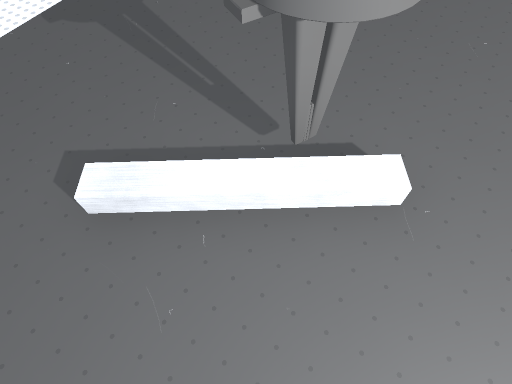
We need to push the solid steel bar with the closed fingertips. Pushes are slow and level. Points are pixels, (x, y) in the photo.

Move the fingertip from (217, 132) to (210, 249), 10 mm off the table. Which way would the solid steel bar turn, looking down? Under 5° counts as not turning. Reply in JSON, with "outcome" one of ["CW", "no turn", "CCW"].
{"outcome": "CCW"}
